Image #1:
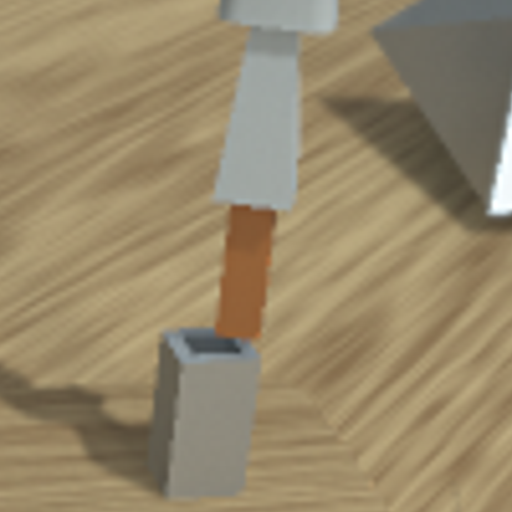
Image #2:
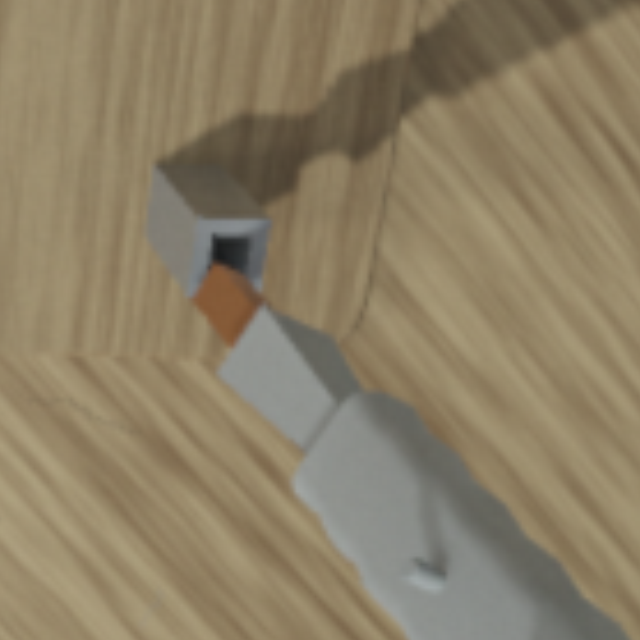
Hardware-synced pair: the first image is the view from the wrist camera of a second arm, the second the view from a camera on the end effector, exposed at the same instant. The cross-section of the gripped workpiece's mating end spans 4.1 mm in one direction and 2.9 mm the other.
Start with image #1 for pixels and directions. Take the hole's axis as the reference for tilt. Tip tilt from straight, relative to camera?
2° toward the camera.
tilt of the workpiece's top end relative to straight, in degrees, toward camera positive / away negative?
-2°
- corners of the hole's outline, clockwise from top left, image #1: (181, 336), (229, 334), (241, 352), (192, 354)
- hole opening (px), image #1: (211, 344)
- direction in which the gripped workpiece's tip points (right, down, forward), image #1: [-0.08, 0.88, 0.46]
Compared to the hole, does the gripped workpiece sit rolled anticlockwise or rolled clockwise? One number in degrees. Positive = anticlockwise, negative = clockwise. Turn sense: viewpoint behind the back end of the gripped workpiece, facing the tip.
-25
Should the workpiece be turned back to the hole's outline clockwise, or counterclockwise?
counterclockwise
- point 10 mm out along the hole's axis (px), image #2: (266, 304)
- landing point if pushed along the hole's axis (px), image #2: (210, 277)
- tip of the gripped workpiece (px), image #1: (238, 332)
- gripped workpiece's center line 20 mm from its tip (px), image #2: (304, 391)
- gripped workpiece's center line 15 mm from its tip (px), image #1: (257, 177)
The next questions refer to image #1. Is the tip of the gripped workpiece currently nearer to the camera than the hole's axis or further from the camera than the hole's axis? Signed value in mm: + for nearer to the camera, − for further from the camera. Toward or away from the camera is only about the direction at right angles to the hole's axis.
1
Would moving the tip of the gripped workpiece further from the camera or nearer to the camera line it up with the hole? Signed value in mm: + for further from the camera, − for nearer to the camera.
1
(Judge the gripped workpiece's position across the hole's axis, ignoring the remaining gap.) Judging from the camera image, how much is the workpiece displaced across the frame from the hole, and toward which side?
2 mm toward the right
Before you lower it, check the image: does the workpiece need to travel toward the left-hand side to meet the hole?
Yes
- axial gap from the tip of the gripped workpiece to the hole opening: 2 mm
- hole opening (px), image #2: (228, 258)
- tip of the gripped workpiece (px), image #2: (216, 286)
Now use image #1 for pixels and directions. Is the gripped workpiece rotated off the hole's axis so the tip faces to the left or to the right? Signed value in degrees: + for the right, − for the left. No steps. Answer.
0
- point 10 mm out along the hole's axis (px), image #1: (223, 245)
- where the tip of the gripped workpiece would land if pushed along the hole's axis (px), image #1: (236, 350)
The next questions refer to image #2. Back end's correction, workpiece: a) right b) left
b
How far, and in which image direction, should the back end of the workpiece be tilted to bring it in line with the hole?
2° to the left
